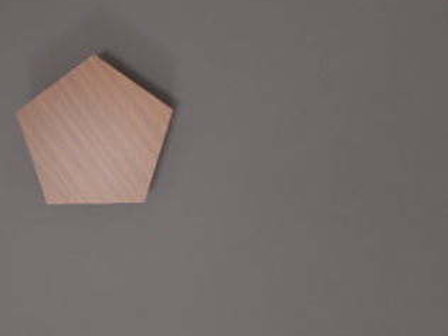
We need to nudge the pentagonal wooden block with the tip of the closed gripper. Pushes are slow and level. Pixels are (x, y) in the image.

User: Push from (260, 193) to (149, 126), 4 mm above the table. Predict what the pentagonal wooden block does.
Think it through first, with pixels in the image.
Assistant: In the image, it goes mostly left.
The center of mass is at (98, 134).
The push's line passes above the center of mass.
Pushing left, above the center of mass, turns it counterclockwise.
Answer: It slides, and turns counterclockwise by about 20° (seen from above).
